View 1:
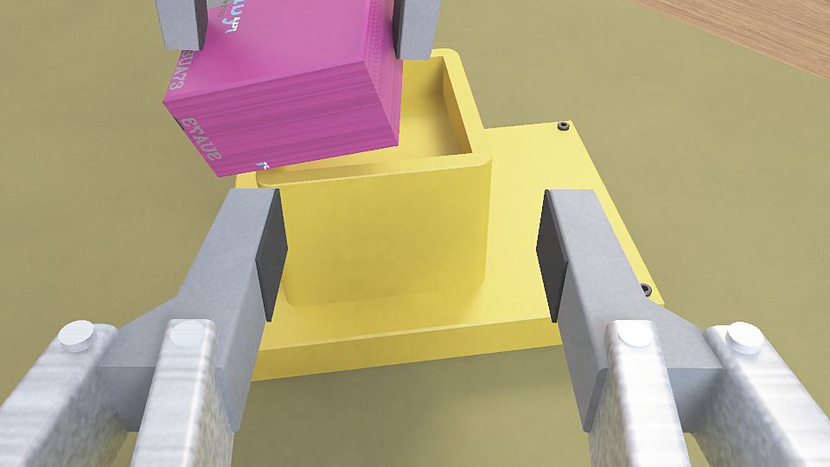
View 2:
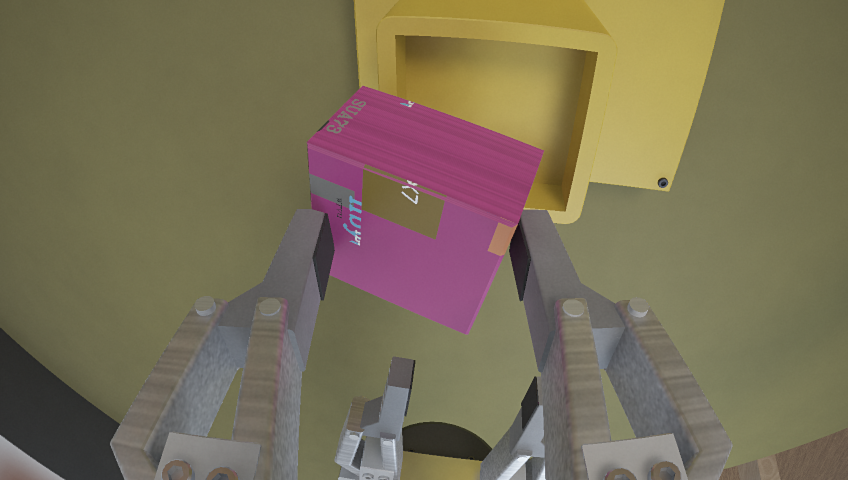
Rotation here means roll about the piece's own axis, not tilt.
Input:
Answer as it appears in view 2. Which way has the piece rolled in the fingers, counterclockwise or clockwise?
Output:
clockwise
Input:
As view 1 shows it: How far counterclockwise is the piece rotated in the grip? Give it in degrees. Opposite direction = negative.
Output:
-7.6
